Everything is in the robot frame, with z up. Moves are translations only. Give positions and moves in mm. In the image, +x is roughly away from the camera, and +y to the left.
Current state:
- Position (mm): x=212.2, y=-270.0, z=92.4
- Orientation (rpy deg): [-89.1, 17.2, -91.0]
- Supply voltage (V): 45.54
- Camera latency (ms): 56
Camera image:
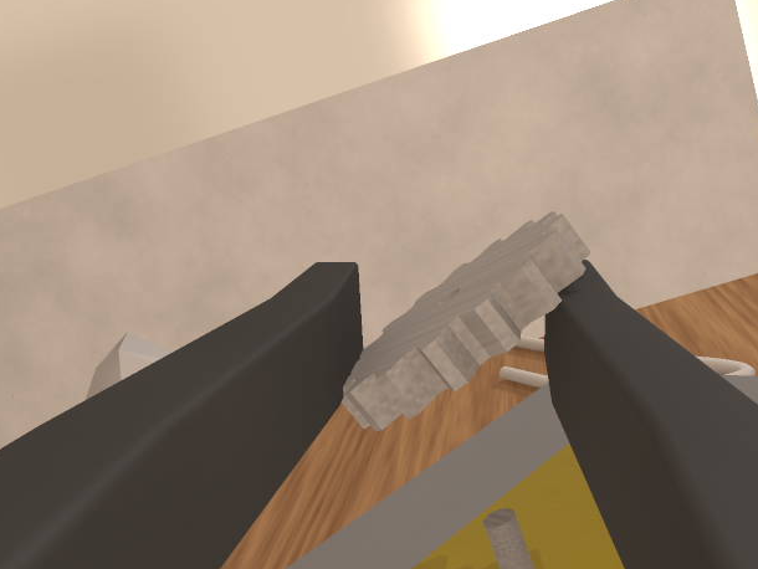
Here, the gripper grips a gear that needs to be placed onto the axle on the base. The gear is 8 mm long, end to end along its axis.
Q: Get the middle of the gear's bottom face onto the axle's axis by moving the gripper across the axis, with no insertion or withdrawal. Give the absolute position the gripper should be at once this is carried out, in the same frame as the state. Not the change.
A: x=187.8, y=-267.3, z=92.4
